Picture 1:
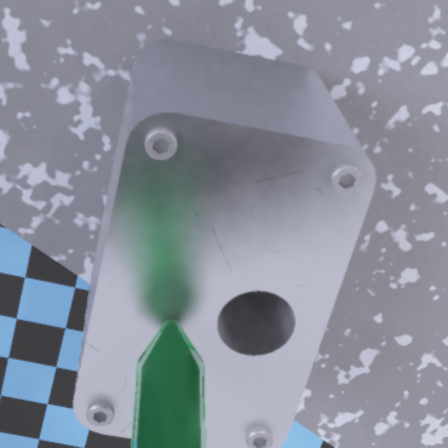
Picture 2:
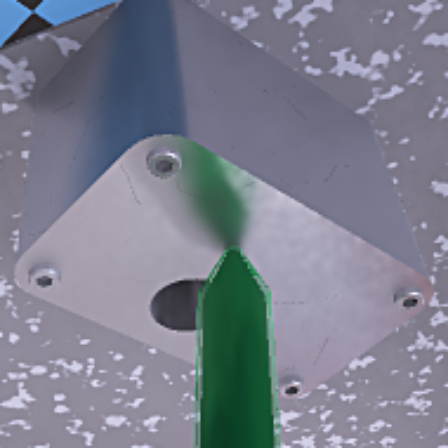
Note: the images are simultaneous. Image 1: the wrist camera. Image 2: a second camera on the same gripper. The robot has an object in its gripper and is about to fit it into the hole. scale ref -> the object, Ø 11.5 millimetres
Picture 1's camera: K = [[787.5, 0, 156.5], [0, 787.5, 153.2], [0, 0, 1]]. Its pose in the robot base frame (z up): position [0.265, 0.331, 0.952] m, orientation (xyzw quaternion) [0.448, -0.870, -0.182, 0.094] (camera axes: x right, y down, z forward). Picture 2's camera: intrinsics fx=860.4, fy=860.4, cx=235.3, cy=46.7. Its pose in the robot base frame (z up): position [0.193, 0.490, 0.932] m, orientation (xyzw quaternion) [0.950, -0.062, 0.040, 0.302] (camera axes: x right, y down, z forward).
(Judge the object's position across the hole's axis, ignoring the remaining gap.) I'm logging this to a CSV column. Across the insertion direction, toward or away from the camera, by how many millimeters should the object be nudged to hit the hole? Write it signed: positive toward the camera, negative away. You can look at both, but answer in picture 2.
-12.8
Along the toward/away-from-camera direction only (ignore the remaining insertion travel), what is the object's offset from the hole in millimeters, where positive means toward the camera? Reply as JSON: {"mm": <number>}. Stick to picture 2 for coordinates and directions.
{"mm": 12.8}
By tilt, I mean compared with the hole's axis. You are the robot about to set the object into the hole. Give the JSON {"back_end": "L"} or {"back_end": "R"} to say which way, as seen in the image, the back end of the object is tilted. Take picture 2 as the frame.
{"back_end": "L"}
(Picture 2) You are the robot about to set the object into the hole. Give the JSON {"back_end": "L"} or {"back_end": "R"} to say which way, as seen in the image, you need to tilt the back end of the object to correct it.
{"back_end": "R"}
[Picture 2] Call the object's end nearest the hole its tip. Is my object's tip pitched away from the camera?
Yes.
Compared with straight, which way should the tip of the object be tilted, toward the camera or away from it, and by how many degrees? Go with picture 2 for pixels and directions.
Toward the camera, 5.7°
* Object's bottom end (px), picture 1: (171, 325)
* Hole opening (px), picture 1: (256, 323)
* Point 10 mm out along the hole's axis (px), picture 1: (263, 359)
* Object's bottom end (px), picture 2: (233, 252)
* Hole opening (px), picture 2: (190, 305)
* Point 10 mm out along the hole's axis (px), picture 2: (194, 354)
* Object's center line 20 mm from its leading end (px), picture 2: (235, 347)
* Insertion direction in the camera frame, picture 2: [-0.11, -0.57, 0.81]
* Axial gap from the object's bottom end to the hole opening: 0.3 mm
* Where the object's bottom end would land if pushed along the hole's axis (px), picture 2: (233, 250)
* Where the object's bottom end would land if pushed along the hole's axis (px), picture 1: (171, 324)
